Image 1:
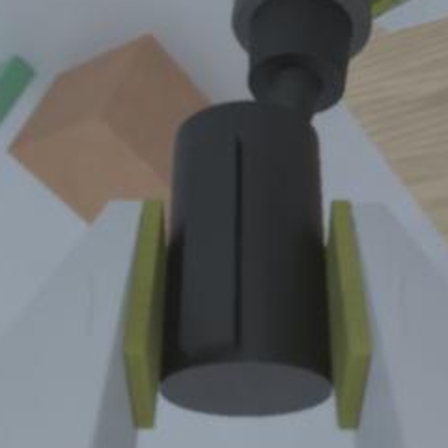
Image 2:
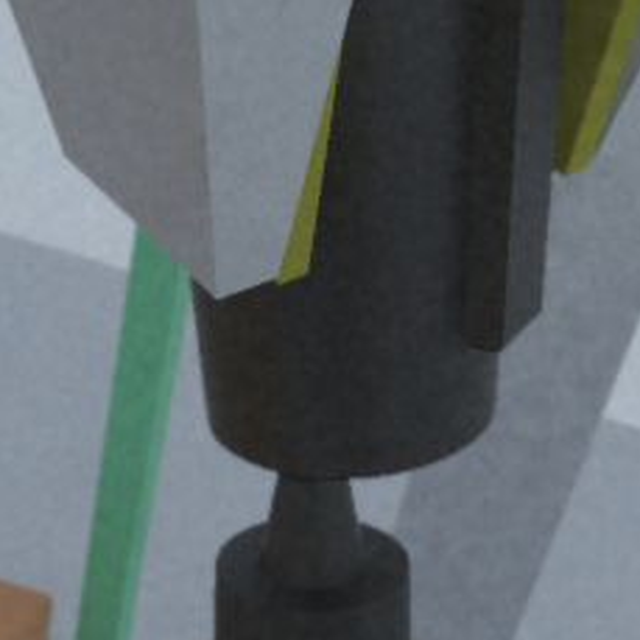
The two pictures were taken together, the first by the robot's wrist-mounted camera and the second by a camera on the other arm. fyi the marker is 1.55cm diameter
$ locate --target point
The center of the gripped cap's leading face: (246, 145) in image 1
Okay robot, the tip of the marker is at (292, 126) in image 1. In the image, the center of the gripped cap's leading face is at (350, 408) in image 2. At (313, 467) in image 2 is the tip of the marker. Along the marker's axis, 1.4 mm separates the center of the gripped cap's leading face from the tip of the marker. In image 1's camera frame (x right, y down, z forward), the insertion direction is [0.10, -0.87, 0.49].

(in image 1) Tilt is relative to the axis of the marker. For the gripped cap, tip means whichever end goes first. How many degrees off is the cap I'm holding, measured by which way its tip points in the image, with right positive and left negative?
-5°

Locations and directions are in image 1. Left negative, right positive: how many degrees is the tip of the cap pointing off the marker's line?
-5°

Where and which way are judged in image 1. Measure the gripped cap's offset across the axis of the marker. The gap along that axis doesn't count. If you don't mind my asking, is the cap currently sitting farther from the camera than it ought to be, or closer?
farther

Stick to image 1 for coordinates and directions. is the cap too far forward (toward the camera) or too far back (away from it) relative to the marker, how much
too far back, 3 mm

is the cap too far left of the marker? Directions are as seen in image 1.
yes

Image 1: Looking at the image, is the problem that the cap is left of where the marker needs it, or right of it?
It's left of it.
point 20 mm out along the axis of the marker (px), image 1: (282, 255)
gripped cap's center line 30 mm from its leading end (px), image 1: (246, 345)
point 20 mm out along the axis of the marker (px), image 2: (314, 134)
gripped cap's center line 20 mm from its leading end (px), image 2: (339, 90)
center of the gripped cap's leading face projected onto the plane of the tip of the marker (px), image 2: (350, 427)
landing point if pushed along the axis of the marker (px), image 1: (247, 137)

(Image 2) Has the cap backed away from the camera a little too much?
Yes

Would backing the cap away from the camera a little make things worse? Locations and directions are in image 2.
Yes
